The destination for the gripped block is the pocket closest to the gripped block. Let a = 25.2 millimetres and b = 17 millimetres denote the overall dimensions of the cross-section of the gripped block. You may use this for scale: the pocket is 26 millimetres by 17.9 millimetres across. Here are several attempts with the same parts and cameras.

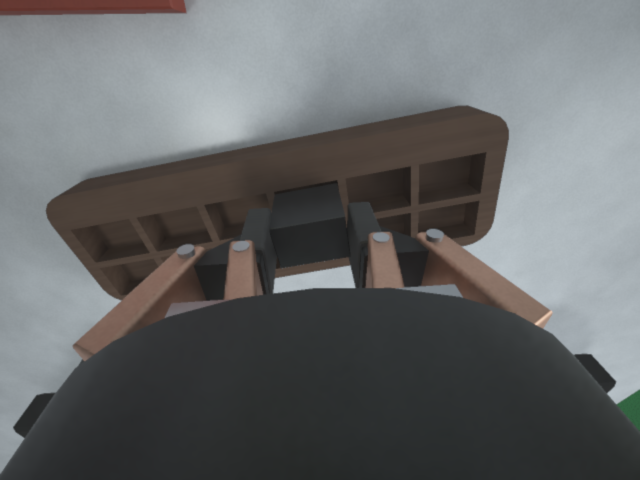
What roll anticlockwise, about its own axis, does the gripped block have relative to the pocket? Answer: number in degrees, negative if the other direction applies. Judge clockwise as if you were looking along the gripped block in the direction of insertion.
0.0

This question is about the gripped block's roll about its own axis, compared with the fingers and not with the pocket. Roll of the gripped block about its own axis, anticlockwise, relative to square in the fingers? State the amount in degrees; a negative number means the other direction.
7.8

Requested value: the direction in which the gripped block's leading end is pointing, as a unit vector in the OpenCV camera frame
[-0.04, -0.55, 0.83]

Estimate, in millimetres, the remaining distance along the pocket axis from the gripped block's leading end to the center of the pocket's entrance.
1.5 mm

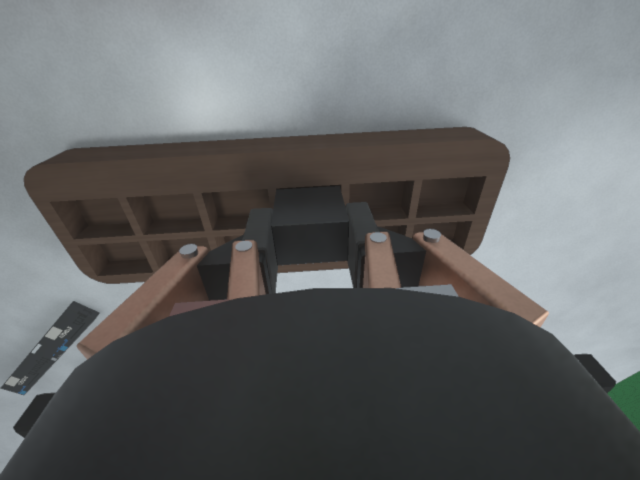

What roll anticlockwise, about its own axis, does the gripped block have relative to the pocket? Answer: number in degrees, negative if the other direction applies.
0.0

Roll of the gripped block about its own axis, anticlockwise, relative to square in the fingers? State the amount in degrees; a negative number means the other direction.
0.0

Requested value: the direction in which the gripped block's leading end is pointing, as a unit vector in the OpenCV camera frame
[-0.05, -0.57, 0.82]

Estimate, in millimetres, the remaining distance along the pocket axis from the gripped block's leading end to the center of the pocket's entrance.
0.2 mm

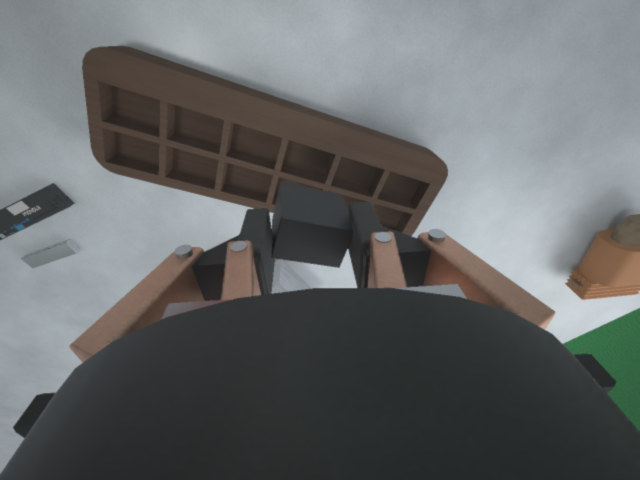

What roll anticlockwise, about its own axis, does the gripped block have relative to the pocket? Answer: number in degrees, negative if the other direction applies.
2.2

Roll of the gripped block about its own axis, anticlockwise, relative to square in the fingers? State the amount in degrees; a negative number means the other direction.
-18.2

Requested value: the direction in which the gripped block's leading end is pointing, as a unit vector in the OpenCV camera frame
[-0.11, -0.58, 0.81]

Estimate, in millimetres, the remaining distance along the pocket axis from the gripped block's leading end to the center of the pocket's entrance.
46.1 mm

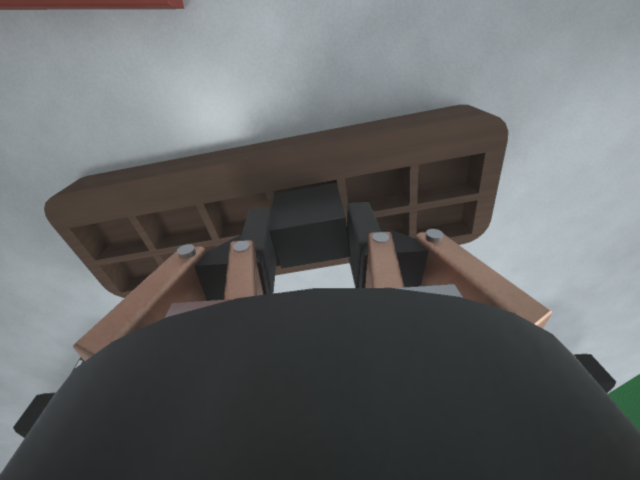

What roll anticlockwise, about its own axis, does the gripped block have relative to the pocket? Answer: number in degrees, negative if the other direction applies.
0.0

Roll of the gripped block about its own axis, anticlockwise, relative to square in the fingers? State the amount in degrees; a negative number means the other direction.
7.5

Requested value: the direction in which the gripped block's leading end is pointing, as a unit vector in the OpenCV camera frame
[-0.05, -0.57, 0.82]

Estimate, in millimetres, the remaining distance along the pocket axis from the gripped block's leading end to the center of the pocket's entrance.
2.0 mm

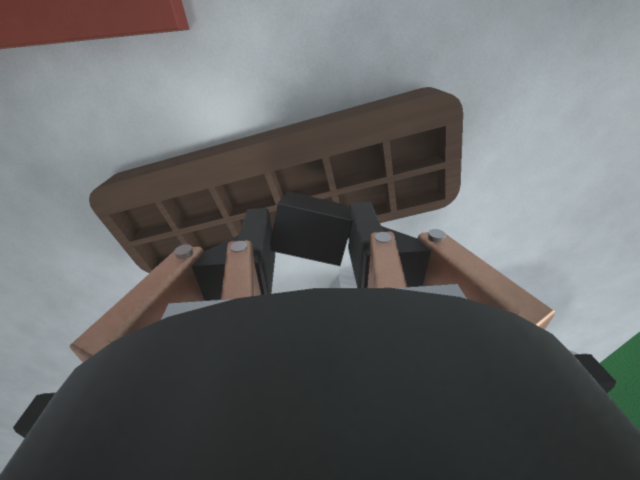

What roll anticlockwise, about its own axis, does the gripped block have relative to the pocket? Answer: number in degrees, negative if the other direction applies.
-27.3

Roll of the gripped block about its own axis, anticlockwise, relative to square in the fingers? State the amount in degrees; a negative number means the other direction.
-15.9

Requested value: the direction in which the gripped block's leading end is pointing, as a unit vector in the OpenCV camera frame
[0.02, -0.30, 0.95]

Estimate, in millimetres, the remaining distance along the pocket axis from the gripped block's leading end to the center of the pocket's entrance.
30.1 mm

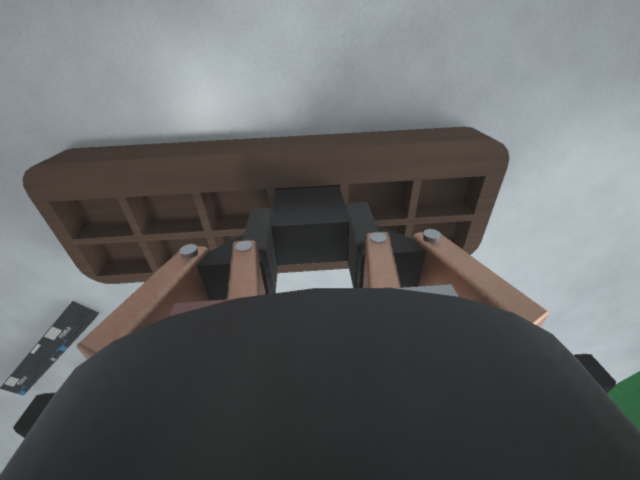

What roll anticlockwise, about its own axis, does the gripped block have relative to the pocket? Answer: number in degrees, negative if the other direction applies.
0.0

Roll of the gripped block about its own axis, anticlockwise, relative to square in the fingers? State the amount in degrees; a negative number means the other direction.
0.0

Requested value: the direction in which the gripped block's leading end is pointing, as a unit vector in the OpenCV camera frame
[-0.05, -0.57, 0.82]

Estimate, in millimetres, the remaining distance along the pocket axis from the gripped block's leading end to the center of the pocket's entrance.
0.1 mm

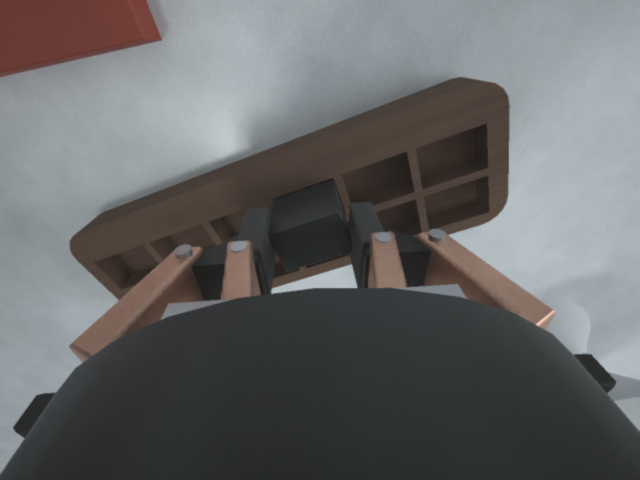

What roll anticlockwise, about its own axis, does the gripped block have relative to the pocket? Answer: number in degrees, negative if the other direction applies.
0.0

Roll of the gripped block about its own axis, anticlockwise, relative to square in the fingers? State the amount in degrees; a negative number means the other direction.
17.4

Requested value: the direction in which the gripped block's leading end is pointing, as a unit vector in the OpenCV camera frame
[-0.04, -0.55, 0.84]

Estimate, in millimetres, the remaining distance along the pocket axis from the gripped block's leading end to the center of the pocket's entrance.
0.2 mm

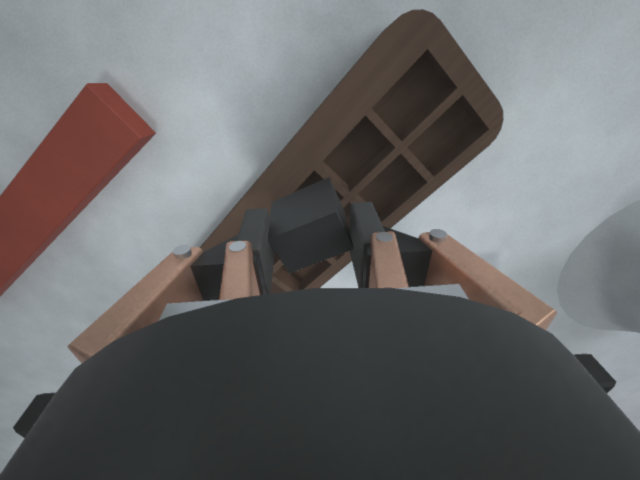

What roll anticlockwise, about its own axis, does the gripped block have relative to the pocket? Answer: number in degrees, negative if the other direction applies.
-23.4

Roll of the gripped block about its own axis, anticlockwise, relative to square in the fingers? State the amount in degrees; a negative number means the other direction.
21.6

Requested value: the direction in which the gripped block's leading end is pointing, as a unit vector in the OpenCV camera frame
[-0.05, -0.57, 0.82]

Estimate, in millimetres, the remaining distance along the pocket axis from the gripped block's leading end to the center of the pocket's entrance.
10.0 mm
